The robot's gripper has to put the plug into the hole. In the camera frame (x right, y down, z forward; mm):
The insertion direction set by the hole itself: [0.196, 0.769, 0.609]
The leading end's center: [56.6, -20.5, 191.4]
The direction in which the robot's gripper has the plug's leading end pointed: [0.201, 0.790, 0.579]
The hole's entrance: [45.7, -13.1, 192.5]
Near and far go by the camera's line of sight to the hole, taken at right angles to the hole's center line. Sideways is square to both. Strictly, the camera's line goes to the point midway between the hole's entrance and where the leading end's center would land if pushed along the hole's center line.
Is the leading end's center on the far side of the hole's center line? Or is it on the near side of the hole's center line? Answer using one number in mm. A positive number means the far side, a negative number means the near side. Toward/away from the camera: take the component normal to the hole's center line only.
+5.8
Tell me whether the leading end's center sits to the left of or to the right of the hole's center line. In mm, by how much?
Right, 11.1 mm
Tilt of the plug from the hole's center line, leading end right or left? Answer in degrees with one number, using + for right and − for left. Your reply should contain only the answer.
+1
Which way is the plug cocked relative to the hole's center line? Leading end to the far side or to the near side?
Near side
